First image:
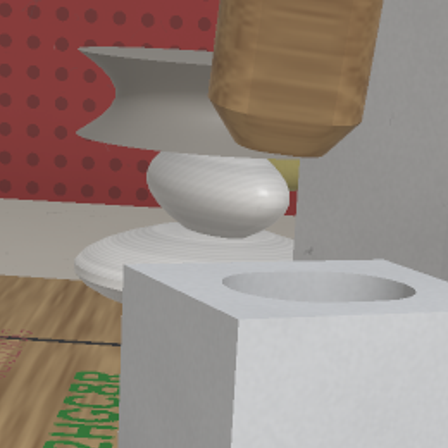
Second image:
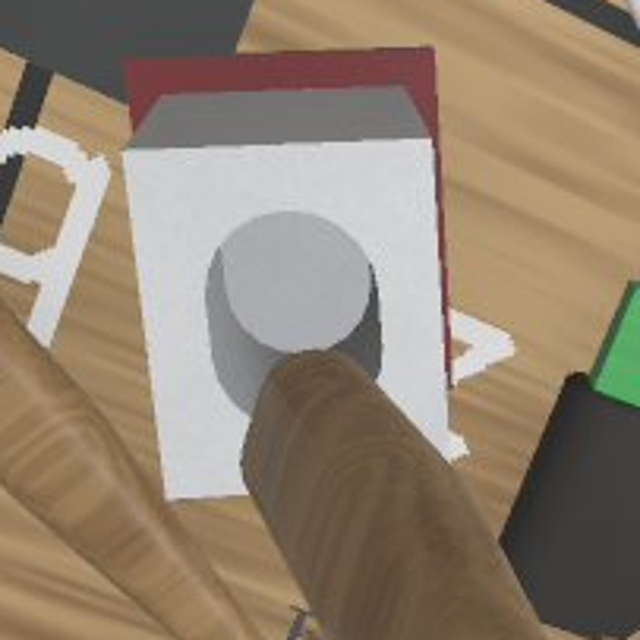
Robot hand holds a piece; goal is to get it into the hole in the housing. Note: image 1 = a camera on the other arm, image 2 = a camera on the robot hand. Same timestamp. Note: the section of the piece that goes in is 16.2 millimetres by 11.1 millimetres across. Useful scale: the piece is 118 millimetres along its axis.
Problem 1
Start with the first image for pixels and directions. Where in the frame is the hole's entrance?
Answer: (319, 286)
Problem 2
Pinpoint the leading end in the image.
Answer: (279, 146)
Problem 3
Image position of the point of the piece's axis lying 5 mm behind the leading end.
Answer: (287, 97)
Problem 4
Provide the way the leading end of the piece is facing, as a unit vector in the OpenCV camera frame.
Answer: [-0.15, 0.84, 0.52]
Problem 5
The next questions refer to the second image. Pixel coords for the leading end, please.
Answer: (301, 424)
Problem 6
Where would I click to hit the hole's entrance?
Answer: (295, 324)
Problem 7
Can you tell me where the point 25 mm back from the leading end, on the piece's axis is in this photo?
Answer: (354, 501)
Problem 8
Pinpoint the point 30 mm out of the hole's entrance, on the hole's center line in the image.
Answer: (293, 401)
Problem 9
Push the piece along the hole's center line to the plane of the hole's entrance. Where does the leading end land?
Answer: (301, 385)
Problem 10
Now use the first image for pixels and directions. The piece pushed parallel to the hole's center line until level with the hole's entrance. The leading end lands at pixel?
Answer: (270, 287)
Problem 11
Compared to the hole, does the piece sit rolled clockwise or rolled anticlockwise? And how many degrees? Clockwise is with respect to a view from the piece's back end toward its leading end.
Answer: 22° clockwise
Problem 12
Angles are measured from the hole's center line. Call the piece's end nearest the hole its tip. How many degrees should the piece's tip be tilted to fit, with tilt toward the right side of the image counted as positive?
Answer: 5°
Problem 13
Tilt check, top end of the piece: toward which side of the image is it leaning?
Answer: Right
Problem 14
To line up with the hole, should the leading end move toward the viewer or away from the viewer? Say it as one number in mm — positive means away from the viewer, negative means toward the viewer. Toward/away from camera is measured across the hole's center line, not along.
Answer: 3
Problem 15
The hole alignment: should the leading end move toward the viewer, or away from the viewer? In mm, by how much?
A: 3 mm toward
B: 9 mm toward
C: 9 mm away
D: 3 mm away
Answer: D
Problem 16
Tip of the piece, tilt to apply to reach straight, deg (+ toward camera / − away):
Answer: 9°
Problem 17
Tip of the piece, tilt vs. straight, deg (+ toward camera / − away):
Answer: -9°
